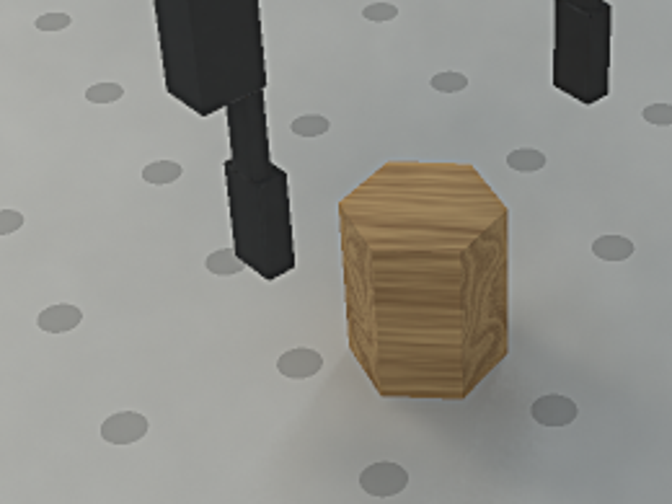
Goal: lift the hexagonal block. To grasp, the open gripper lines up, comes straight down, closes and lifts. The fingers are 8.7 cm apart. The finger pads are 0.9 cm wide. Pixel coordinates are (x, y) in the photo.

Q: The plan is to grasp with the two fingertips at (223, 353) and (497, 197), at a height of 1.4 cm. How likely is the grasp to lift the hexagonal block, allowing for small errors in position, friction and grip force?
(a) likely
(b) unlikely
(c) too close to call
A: c
